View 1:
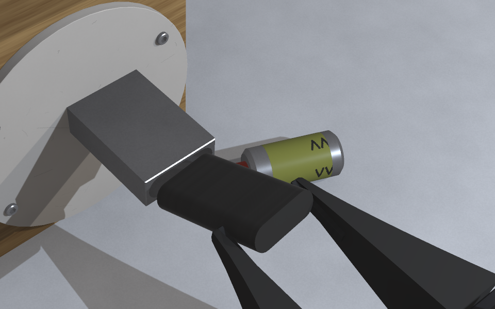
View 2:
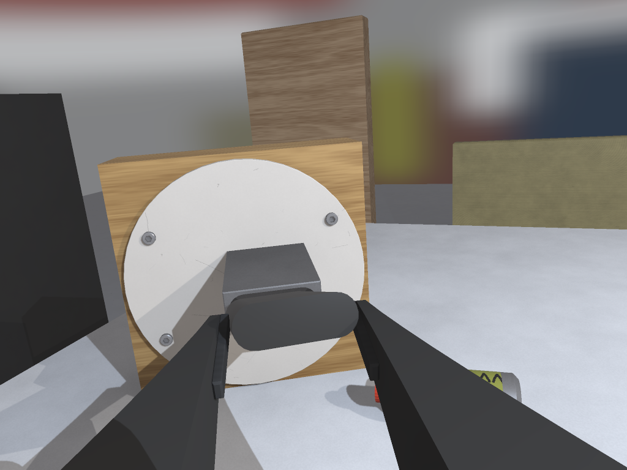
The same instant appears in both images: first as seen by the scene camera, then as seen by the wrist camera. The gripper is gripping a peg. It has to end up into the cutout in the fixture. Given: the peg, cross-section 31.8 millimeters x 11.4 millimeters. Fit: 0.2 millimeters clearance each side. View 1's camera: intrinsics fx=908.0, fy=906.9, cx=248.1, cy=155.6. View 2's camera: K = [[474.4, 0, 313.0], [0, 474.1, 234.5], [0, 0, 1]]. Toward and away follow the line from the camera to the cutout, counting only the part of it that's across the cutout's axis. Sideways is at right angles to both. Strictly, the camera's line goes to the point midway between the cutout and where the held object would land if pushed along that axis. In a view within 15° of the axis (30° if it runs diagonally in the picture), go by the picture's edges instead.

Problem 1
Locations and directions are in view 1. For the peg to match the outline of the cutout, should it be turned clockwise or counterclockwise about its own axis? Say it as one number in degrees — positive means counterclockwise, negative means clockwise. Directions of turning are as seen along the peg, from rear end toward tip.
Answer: 0.4
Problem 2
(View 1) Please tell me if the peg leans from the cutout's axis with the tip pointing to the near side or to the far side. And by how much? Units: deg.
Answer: 15.5° to the far side
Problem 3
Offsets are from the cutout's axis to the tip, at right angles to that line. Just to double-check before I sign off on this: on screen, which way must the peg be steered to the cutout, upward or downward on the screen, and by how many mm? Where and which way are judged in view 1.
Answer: Upward, 1.0 mm
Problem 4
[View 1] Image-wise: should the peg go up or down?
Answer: Up
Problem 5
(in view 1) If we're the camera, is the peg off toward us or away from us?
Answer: toward us
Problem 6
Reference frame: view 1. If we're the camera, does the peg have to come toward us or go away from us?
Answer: away from us
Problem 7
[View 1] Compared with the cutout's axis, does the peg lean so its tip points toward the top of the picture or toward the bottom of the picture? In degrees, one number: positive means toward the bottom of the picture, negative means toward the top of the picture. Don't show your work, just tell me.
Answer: 14.9
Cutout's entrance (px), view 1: (181, 172)
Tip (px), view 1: (186, 180)
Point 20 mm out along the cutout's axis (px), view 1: (214, 203)
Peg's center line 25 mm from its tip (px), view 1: (232, 199)
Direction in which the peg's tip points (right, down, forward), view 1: [-0.72, -0.26, 0.64]
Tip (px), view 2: (271, 311)
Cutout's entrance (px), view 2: (274, 306)
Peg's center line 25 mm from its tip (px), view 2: (281, 315)
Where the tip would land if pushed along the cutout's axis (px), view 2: (270, 305)
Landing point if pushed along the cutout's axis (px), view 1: (178, 173)
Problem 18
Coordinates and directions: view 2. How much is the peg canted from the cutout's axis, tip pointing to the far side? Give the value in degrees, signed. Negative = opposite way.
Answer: 20.3
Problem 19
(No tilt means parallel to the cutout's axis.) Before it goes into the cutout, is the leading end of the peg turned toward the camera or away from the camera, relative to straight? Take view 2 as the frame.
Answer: away
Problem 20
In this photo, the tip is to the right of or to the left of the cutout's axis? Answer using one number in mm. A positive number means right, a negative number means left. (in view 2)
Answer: -1.2
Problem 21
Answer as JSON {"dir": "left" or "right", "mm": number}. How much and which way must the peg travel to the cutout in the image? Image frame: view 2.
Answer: {"dir": "right", "mm": 1.2}
